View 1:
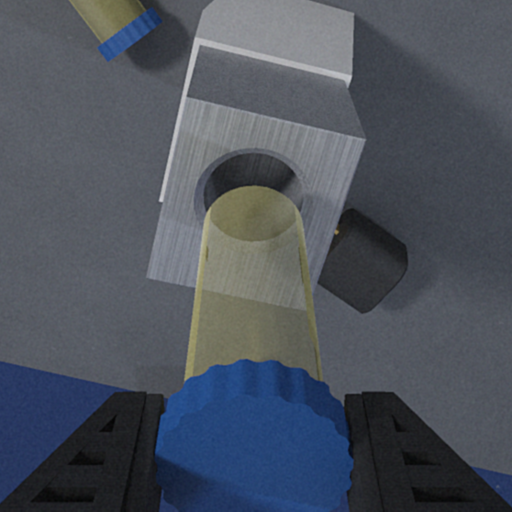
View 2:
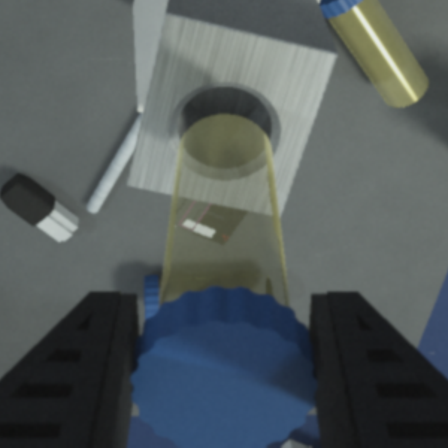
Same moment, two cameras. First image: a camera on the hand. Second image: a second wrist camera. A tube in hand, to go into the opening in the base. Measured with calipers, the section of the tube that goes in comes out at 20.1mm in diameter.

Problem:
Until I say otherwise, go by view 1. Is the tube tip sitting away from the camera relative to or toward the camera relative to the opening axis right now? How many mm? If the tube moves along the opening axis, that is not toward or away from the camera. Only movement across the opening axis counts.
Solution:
0.6 mm away
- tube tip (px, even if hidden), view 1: (253, 228)
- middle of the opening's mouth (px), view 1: (253, 202)
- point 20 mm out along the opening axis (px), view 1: (253, 251)
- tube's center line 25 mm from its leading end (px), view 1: (253, 301)
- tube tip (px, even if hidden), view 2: (224, 153)
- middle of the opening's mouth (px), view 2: (224, 133)
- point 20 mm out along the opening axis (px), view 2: (224, 182)
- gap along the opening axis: 9.9 mm
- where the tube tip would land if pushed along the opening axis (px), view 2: (224, 130)
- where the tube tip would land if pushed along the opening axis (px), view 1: (253, 205)
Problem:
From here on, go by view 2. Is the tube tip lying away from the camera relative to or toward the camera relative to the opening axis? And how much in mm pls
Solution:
0.6 mm toward
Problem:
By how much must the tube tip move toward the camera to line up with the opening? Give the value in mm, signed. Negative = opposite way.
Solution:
-0.6
